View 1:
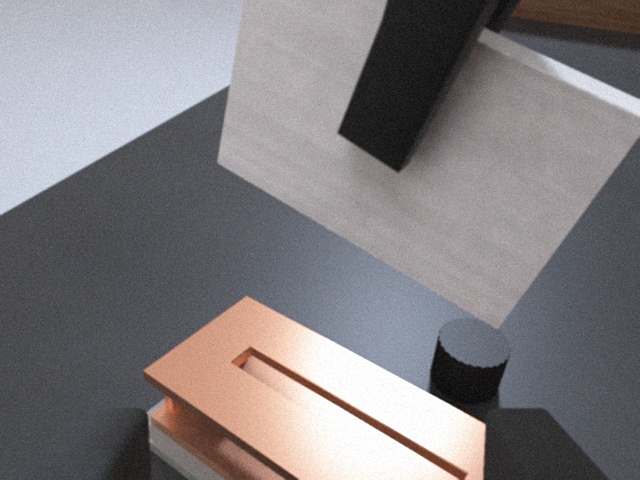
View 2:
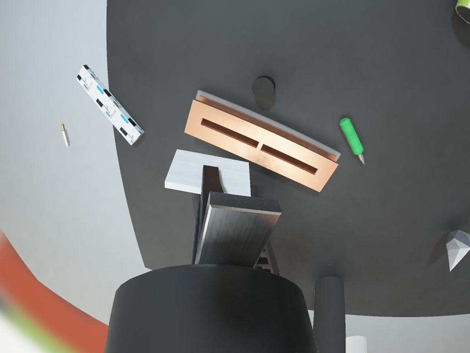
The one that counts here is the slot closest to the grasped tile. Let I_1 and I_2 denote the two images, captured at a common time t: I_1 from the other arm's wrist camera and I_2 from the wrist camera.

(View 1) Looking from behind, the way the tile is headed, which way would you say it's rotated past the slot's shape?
Counterclockwise.
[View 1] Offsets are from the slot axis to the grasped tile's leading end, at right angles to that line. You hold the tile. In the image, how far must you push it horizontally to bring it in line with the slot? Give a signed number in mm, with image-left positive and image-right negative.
-1.1 mm
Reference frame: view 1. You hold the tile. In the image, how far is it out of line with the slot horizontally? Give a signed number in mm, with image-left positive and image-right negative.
+1.1 mm
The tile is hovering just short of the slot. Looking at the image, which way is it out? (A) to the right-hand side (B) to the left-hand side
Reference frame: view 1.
B
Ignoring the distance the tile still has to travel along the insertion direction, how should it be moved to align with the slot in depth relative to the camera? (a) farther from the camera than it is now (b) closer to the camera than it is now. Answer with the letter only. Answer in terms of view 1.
a
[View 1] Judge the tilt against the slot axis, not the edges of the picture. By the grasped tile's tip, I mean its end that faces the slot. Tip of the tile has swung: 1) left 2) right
1
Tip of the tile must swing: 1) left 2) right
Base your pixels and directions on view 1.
2
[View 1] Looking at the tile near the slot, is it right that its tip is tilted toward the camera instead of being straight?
No
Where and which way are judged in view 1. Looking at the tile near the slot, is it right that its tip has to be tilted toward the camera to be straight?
Yes
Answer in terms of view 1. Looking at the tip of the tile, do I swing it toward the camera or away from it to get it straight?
Toward
